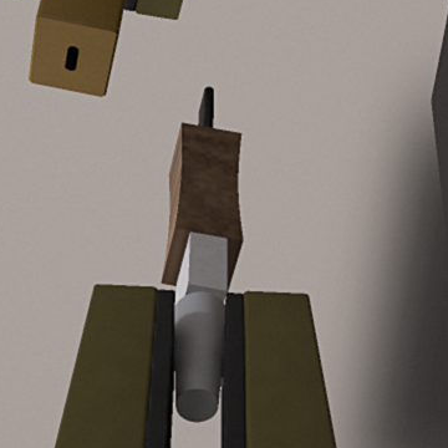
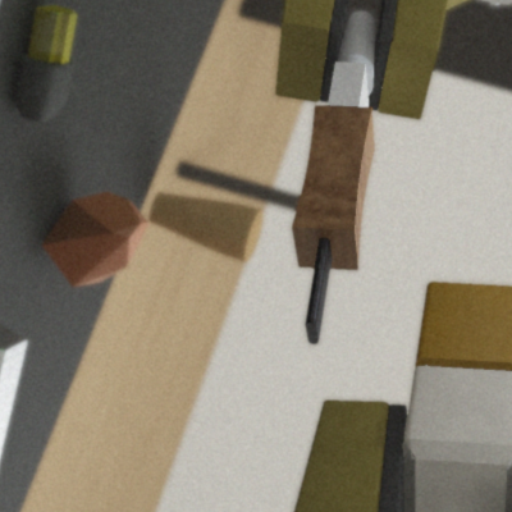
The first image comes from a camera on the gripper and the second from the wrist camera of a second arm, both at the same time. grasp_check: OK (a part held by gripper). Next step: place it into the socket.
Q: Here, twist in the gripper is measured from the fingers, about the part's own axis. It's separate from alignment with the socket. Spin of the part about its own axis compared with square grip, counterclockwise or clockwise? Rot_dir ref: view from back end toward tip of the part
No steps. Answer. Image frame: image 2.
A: Clockwise
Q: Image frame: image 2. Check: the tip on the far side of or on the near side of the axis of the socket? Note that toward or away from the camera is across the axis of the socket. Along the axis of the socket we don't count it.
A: Far side
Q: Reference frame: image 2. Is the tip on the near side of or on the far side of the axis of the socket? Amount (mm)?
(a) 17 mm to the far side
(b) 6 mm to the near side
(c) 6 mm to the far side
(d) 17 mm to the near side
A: c
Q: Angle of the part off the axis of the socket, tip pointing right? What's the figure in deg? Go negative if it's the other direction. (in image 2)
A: +3
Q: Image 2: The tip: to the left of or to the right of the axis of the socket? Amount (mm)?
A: Left, 22 mm
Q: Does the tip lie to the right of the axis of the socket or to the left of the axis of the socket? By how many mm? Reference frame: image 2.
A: Left, 22 mm
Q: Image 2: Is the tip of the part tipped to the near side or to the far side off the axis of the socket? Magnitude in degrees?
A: Far side, 18 degrees
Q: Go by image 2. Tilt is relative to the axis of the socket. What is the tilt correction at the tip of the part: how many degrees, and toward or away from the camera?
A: 18° toward the camera
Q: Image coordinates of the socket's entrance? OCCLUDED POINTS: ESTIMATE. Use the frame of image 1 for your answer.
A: (71, 58)
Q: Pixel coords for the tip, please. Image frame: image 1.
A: (206, 101)
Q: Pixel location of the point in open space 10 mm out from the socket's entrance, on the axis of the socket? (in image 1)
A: (61, 106)
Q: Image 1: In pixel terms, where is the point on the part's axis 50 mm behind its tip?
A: (199, 317)
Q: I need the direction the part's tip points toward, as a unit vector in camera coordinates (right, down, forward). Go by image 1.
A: [0.09, -0.56, 0.82]
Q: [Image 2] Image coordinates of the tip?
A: (311, 333)
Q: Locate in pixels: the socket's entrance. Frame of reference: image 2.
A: (475, 333)
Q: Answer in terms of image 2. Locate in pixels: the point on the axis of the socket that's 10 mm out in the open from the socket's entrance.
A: (478, 288)
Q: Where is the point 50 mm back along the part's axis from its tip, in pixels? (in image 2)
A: (352, 81)
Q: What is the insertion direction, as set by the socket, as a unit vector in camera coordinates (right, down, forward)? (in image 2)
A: [-0.09, 0.54, -0.84]
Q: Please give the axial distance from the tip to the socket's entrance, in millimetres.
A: 1 mm
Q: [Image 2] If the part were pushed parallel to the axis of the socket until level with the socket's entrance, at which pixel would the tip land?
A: (310, 338)
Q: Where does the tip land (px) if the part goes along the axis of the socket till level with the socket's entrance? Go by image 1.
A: (206, 96)
